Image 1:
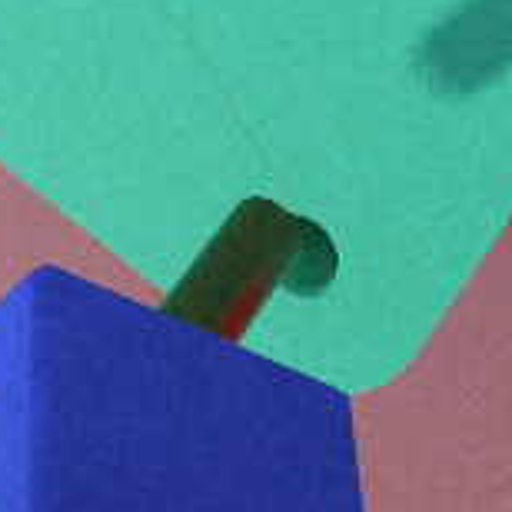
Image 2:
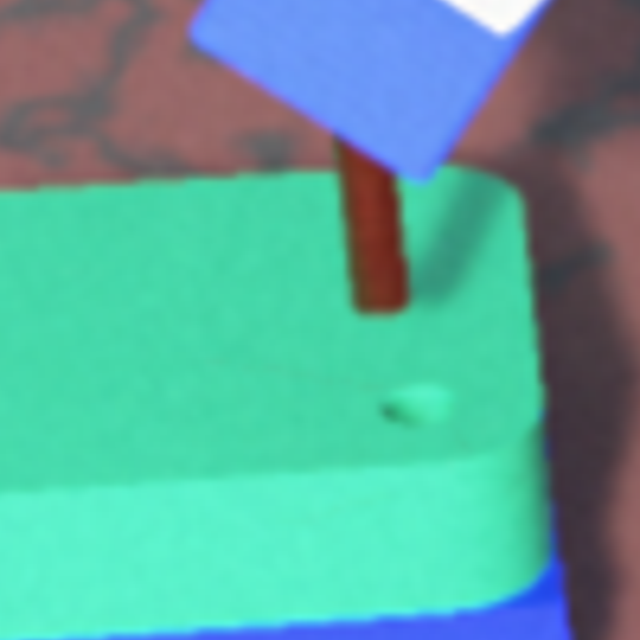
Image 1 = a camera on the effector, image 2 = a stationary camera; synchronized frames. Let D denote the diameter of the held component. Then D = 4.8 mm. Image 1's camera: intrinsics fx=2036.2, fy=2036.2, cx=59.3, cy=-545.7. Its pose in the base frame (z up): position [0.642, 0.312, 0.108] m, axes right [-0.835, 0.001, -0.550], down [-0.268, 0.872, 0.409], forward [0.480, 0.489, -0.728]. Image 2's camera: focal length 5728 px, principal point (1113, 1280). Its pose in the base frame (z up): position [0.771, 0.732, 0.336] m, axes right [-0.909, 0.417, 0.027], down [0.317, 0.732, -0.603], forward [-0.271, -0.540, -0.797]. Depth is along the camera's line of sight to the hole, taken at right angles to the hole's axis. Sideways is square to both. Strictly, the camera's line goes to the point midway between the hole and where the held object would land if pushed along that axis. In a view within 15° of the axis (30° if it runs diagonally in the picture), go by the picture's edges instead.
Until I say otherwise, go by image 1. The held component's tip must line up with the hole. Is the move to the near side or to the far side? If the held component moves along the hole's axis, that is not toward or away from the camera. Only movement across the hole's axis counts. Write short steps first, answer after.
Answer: Image 1: tip at (265, 232), hole at (298, 254)
Image 2: tip at (380, 302), hole at (418, 405)
Let g be the gap along the axis, d the offset away from image 1's camera, and s the offset to the right in image 1
s ≈ -2.4 mm
In image 1 it looks 0.2 mm out along the axis: 0.62 g + 0.79 d + 0.01 s = 0.2
In image 2 it looks 8.0 mm out along the axis: 0.88 g - 0.47 d - 0.02 s = 8.0
Solving: g = 6.5 mm, d = -4.8 mm
Final answer: far side
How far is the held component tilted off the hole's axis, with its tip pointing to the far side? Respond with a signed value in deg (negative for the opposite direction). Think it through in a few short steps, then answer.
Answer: If it were straight, the held component would be seen about 38° from end-on
It's seen about 39° from end-on
Its rear end leans 39 - 38 = 1° to the far side, so its tip points to the near side
Final answer: -1
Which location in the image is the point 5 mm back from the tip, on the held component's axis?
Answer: (233, 276)
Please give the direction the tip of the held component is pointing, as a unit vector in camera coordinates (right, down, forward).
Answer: [0.47, -0.20, 0.86]
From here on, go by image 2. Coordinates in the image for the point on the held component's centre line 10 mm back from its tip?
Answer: (368, 185)
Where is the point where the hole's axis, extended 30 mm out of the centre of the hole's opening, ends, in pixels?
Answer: (385, 43)
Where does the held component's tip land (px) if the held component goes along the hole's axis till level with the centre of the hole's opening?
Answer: (388, 378)
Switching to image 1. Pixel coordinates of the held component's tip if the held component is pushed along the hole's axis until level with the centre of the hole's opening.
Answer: (302, 181)
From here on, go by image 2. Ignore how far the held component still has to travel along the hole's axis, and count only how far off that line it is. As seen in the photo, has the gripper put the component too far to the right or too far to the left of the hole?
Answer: It has put it too far to the left.
